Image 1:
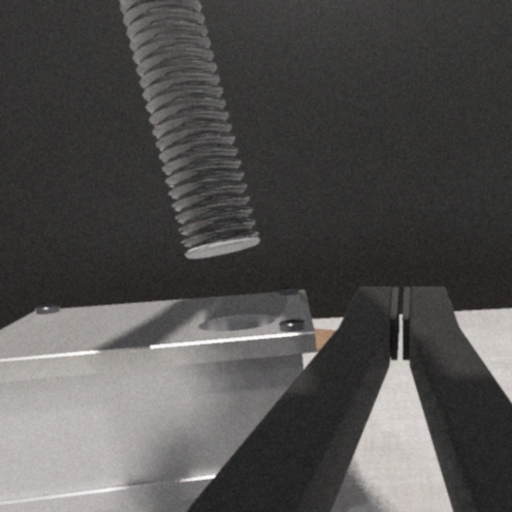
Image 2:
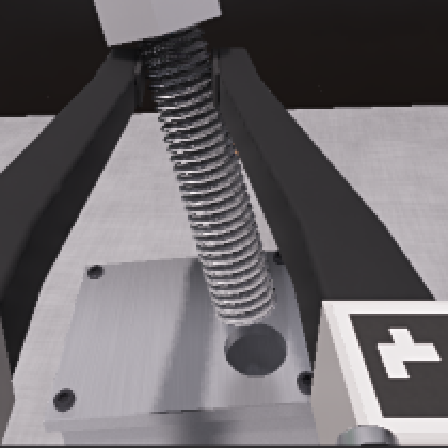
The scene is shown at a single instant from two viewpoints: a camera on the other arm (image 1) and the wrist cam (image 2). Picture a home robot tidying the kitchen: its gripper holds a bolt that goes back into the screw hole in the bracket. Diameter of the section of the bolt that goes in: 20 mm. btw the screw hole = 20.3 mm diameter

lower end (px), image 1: (224,250)
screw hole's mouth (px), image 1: (237,322)
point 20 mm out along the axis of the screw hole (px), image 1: (230,248)
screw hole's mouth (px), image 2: (255,348)
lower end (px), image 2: (246,305)
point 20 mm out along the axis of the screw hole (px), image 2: (251,301)
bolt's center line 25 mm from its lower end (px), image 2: (225,233)
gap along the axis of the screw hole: 19.7 mm
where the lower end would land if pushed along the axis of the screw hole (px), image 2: (251,352)
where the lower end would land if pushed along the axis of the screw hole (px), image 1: (231,324)

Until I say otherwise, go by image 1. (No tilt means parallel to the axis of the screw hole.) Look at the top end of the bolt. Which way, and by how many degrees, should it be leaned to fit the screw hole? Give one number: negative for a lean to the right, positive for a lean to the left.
-8°

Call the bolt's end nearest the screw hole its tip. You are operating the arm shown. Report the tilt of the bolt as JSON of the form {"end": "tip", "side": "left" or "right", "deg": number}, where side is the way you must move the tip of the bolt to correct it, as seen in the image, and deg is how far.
{"end": "tip", "side": "left", "deg": 8}

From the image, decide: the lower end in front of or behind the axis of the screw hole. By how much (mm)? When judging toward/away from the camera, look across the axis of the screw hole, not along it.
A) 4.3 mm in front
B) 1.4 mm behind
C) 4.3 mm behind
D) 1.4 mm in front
D

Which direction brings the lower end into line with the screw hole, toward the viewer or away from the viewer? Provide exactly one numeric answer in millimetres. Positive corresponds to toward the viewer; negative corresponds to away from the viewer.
-1.4

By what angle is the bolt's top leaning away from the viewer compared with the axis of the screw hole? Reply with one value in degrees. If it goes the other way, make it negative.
11

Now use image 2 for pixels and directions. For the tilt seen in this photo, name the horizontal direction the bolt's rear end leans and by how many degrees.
Left, 10°

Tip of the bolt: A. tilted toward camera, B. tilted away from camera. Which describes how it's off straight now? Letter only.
A

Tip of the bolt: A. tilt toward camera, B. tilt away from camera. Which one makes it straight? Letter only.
B
